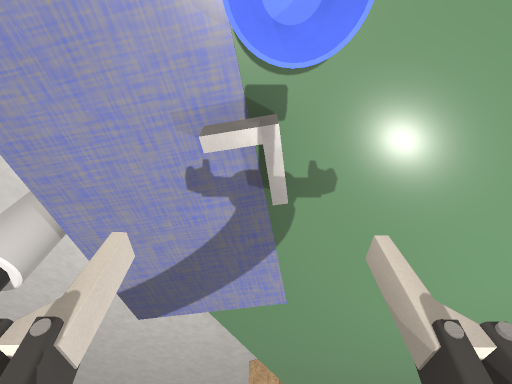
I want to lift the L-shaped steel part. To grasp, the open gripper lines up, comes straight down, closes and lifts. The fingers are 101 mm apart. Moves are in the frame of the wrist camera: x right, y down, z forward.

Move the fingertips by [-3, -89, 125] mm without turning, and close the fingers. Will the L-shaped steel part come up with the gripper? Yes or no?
No
